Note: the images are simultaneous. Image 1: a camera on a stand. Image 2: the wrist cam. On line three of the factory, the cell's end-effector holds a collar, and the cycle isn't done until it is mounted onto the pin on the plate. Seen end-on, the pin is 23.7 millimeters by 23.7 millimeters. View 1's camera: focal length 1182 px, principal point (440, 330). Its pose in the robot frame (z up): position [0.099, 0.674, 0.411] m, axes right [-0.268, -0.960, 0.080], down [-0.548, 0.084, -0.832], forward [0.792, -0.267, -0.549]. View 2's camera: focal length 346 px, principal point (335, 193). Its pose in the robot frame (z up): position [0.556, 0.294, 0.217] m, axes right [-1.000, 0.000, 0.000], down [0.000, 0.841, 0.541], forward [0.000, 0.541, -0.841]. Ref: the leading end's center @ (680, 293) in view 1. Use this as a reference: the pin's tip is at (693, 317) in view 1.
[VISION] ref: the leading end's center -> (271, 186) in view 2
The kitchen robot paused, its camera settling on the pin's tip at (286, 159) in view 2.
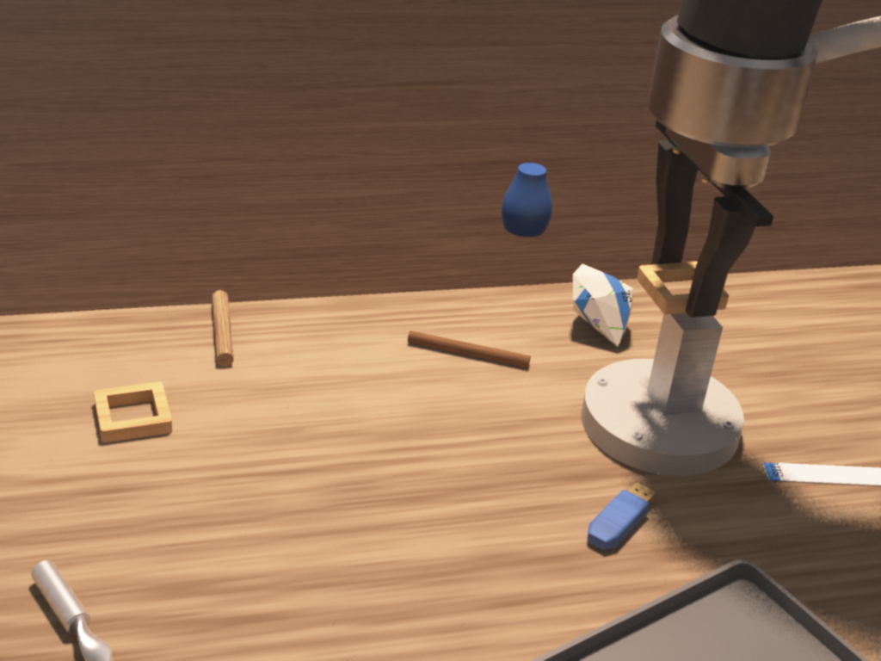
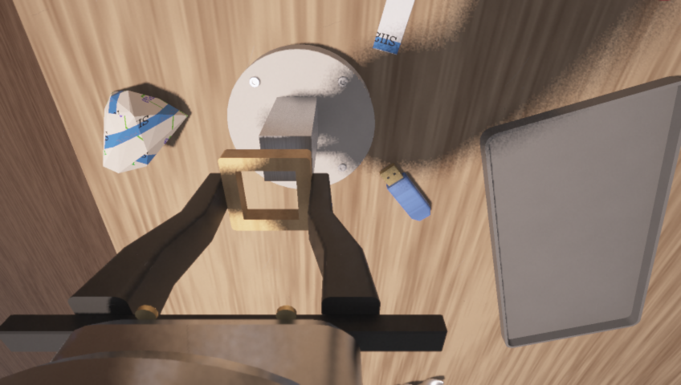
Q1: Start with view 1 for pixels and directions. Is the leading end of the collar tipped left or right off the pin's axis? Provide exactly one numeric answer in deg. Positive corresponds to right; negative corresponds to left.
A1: 0

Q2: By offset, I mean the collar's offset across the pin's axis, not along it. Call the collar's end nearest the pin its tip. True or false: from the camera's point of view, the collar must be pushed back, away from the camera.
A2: False

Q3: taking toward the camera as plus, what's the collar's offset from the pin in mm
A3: -1 mm

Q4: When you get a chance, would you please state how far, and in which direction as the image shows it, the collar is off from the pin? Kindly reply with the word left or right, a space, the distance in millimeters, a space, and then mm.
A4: left 10 mm

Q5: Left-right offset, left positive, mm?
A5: 10 mm

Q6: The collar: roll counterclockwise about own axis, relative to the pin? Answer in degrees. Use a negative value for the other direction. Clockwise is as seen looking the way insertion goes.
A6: 0
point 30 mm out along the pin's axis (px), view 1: (704, 270)
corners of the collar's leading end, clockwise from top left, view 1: (635, 278), (696, 274), (727, 309), (663, 315)
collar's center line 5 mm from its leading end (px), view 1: (682, 286)
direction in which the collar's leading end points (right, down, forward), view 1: [-0.08, 0.83, 0.55]
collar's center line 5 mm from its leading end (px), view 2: (269, 192)
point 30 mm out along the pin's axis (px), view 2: (277, 194)
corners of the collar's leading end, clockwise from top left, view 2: (222, 148), (311, 148), (314, 219), (236, 219)
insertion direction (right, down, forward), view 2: [0.00, -0.54, 0.84]
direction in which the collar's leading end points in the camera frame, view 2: [0.00, -0.54, 0.84]
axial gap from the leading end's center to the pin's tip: 12 mm
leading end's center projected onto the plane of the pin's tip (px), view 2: (275, 173)
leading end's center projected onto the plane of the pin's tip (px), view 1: (676, 312)

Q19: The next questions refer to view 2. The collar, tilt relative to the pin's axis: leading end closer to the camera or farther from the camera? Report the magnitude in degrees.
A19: 0°
